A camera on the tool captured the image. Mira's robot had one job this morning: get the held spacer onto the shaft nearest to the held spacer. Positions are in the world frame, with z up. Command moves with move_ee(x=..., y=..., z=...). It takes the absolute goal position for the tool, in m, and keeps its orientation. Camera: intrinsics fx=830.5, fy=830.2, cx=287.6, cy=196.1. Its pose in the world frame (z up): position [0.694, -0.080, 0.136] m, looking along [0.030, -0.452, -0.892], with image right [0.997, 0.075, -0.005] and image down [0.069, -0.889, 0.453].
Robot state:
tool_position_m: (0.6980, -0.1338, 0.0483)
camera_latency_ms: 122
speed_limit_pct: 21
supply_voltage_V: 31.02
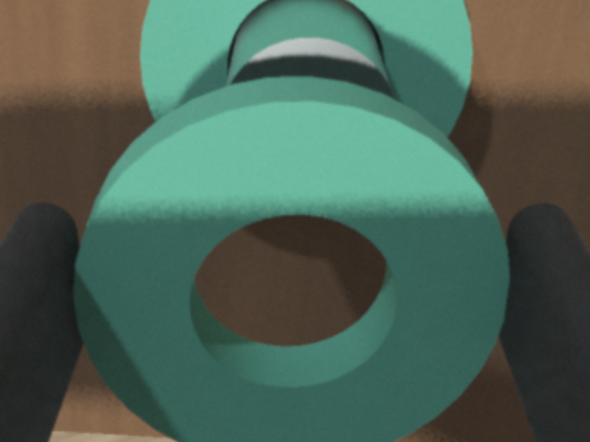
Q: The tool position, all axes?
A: (0.6980, -0.1338, 0.0483)
